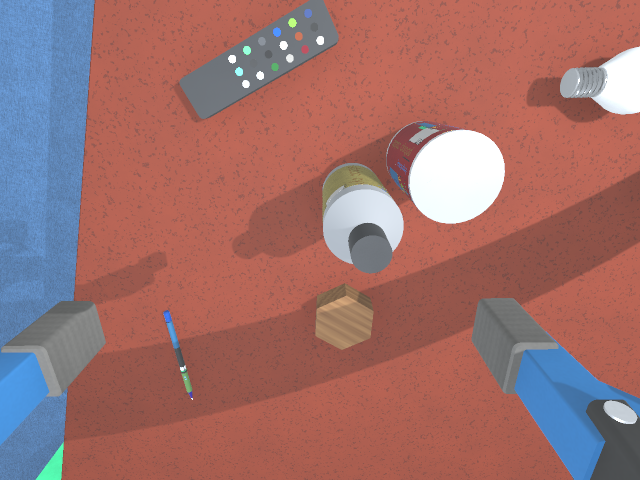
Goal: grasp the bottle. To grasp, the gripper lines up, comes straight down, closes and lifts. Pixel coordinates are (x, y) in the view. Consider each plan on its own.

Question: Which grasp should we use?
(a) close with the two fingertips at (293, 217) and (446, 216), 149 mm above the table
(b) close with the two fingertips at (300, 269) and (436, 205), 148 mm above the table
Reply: (b)

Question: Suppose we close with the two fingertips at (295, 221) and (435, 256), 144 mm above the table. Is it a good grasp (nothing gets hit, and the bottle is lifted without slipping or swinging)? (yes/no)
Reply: yes

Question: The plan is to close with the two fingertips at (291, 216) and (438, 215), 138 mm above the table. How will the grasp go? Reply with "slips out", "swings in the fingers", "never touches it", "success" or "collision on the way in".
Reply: slips out

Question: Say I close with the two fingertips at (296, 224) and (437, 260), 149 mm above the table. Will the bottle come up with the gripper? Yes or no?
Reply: Yes

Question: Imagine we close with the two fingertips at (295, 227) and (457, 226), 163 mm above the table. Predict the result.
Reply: It slips out as the fingers close.

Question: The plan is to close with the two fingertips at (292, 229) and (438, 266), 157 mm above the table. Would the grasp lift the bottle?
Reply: Yes

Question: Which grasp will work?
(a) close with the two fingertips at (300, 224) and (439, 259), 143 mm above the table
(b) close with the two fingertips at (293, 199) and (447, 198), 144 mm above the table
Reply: (a)

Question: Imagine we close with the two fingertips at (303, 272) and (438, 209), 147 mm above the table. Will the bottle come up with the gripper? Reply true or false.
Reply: true
